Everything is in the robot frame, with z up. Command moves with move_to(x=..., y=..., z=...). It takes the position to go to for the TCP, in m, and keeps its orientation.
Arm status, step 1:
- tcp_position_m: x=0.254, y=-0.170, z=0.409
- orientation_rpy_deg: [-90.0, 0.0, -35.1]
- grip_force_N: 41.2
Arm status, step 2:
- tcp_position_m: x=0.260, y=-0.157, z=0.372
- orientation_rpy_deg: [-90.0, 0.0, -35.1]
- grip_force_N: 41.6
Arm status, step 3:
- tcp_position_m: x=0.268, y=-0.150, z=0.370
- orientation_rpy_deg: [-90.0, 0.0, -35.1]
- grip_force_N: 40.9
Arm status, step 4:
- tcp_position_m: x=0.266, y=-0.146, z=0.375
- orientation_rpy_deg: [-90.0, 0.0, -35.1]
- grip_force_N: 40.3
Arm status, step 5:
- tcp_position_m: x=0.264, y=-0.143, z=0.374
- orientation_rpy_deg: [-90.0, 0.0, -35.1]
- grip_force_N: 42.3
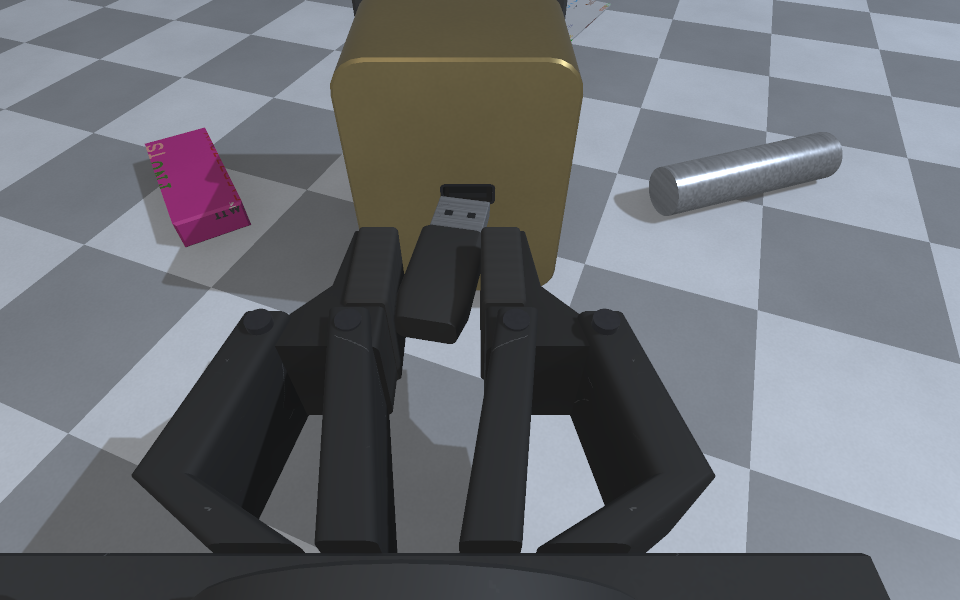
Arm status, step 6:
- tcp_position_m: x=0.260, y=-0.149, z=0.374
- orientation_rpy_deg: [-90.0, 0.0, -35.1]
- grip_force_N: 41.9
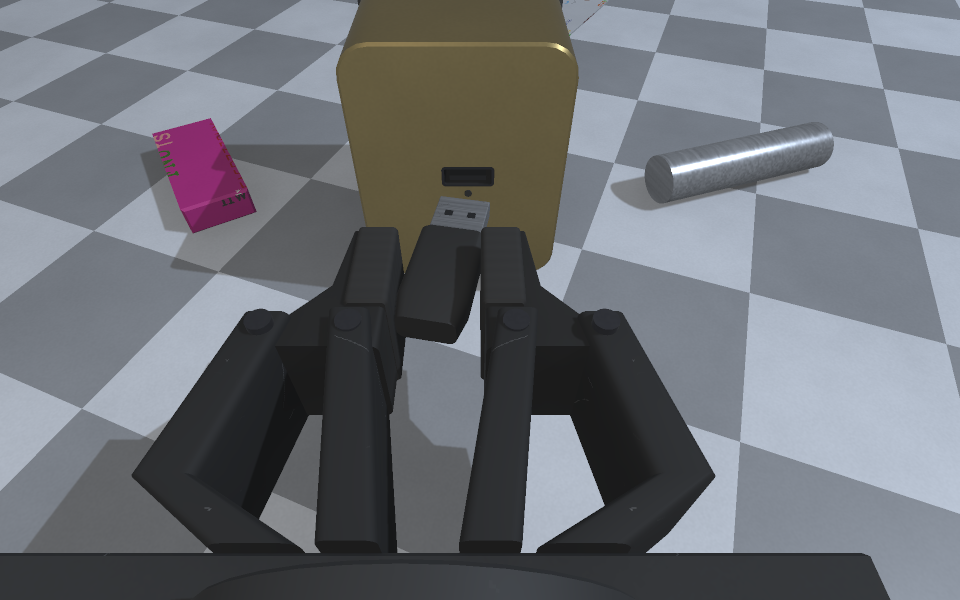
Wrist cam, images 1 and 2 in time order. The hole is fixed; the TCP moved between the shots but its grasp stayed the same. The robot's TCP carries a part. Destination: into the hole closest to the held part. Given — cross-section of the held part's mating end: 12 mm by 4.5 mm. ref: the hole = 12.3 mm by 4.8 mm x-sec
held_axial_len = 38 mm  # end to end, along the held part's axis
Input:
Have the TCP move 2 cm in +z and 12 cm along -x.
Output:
move_to(x=0.140, y=-0.149, z=0.394)
